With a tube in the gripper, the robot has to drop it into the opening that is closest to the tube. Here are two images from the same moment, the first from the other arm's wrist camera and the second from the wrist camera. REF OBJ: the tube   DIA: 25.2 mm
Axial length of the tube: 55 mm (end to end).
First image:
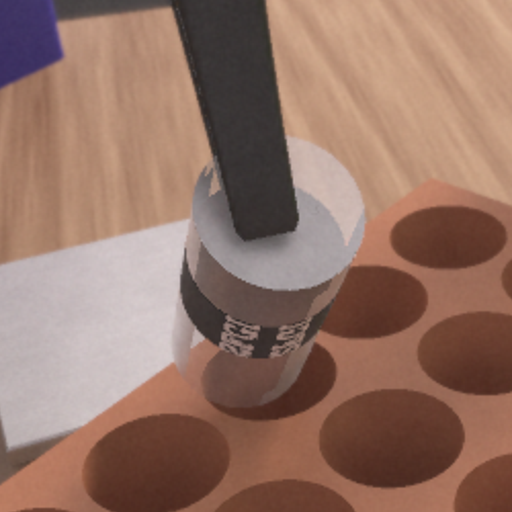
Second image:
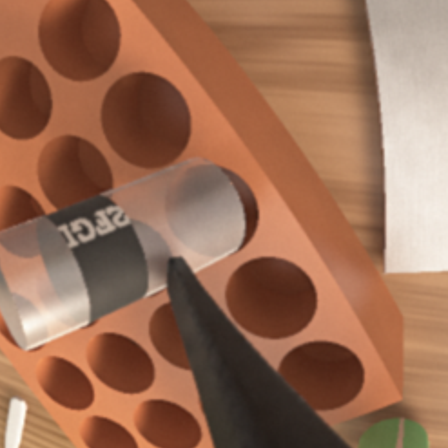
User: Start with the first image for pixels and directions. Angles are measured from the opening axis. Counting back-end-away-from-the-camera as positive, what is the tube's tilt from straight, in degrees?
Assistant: -33 degrees
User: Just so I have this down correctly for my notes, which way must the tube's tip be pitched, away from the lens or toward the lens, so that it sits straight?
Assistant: Toward
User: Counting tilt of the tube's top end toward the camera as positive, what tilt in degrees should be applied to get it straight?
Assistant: -33°
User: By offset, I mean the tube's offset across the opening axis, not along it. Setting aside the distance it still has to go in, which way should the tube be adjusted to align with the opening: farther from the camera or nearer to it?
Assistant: Nearer
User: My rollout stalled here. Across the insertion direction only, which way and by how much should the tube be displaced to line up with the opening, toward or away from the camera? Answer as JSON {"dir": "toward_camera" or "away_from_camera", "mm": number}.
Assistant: {"dir": "toward_camera", "mm": 2.0}
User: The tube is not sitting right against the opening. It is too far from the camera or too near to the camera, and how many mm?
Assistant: Too far from the camera, by 2.0 mm.
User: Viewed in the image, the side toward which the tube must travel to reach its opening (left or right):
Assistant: Right
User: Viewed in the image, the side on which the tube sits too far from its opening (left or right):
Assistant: Left
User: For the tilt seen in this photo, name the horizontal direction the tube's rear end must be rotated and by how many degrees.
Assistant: Left, 10°
